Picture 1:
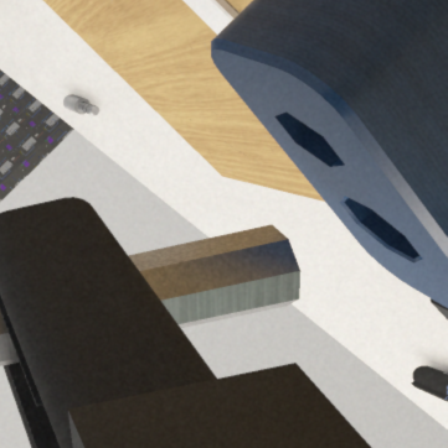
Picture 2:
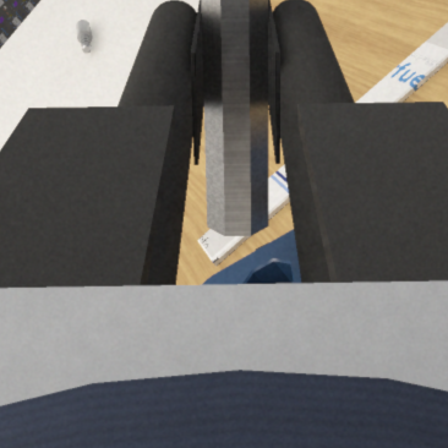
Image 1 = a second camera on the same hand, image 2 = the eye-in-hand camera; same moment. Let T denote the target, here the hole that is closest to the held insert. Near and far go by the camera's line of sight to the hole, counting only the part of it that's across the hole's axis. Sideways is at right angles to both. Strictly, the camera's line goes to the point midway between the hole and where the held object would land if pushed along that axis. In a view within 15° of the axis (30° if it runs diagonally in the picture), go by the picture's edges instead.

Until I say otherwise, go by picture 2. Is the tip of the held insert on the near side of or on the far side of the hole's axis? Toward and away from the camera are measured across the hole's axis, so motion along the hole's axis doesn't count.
Far side
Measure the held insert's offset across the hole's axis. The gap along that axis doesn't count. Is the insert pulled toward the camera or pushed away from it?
pushed
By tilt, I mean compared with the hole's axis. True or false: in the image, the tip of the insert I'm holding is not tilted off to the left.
False
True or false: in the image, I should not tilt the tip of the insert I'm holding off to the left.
True
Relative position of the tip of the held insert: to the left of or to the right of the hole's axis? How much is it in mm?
Right, 5.0 mm
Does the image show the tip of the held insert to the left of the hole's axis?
No
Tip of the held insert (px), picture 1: (279, 265)
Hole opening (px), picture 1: (379, 229)
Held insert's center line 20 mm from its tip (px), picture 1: (172, 288)
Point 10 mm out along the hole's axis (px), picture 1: (334, 268)
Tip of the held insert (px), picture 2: (237, 220)
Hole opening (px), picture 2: (264, 285)
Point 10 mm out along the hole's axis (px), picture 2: (242, 258)
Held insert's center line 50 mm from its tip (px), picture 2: (235, 21)
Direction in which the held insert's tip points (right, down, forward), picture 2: [0.01, 0.96, 0.27]
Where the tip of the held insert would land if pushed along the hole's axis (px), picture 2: (272, 262)
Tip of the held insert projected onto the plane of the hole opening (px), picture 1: (345, 206)
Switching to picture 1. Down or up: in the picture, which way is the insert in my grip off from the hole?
up
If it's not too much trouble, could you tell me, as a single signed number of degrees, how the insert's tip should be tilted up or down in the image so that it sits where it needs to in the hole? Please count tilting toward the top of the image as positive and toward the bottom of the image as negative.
+28°
